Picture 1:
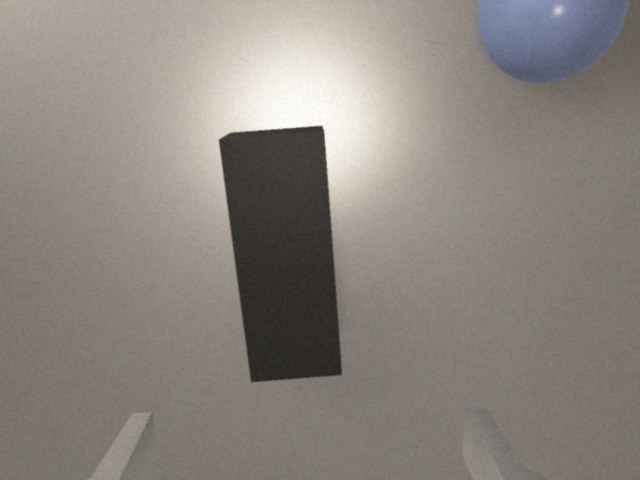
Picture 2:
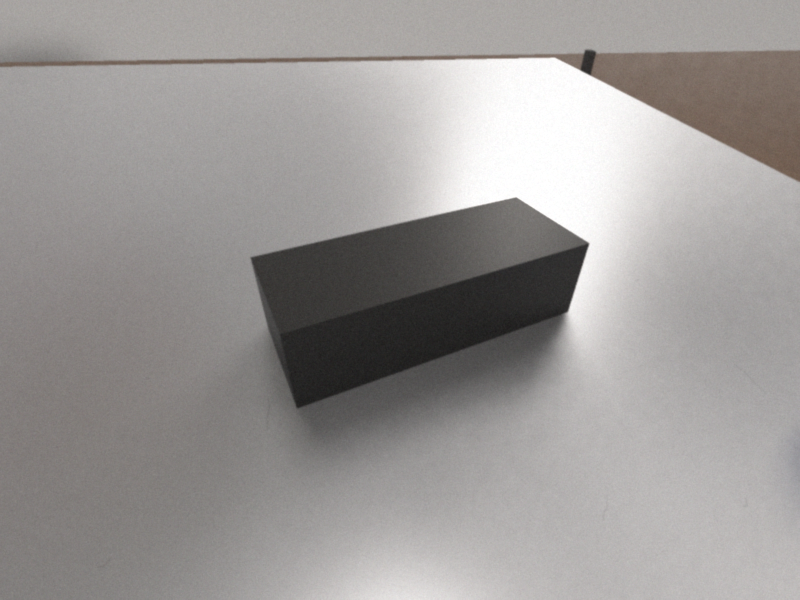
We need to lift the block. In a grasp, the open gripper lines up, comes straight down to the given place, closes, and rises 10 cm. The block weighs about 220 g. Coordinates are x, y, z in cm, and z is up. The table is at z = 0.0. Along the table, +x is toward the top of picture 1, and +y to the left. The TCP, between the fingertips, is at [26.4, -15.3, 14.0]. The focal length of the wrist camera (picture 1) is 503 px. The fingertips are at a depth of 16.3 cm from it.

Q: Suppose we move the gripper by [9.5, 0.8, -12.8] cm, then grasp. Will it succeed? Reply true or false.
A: false
